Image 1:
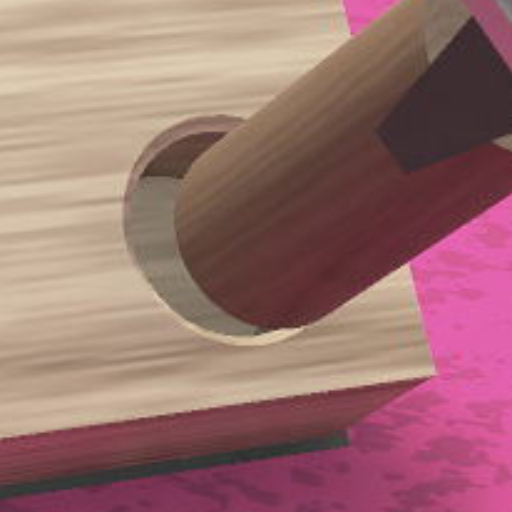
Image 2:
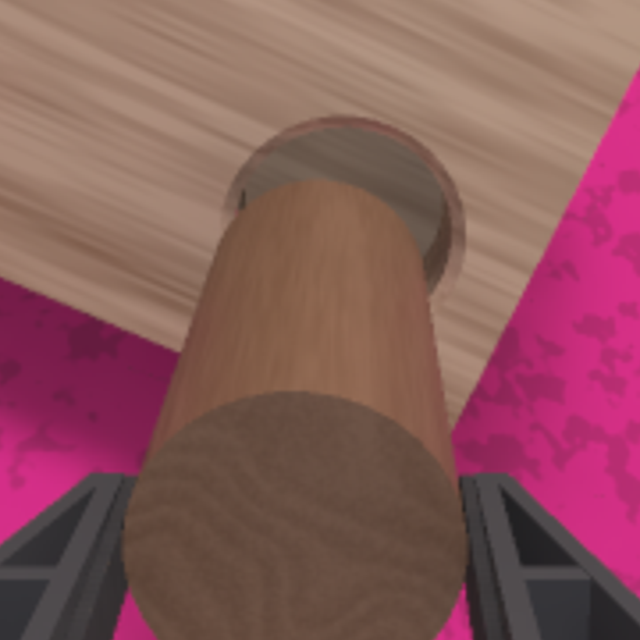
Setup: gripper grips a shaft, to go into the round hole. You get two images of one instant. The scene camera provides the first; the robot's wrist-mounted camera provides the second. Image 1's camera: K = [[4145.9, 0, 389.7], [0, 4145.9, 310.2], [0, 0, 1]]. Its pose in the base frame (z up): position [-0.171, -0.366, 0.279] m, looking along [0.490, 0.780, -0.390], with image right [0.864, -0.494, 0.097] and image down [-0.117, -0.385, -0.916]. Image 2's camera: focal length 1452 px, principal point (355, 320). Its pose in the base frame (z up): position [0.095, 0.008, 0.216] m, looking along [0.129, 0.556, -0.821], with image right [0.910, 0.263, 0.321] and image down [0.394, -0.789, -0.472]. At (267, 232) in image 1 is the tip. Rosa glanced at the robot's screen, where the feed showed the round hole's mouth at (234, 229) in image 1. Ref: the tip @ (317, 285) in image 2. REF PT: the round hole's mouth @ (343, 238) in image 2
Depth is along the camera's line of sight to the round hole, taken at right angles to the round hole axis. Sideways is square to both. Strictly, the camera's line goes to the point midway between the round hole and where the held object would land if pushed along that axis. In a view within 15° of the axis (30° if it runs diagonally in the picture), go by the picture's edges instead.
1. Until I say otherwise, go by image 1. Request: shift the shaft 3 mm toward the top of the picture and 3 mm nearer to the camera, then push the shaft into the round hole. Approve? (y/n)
No. That move goes the wrong way. Shift the shaft 3 mm toward the top of the picture and 3 mm further from the camera. Then slide it straight in.
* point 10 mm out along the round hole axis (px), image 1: (262, 209)
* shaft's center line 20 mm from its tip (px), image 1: (326, 190)
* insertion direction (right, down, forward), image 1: [-0.44, 0.28, 0.85]
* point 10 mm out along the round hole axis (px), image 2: (342, 256)
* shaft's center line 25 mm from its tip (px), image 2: (312, 343)
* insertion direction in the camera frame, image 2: [0.00, -0.31, 0.95]
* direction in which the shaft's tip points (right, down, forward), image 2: [0.00, -0.31, 0.95]
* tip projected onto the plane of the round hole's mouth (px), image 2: (320, 259)
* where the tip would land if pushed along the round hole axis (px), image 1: (230, 258)
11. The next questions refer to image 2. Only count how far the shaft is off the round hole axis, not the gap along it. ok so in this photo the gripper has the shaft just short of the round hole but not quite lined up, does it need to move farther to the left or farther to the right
farther to the right
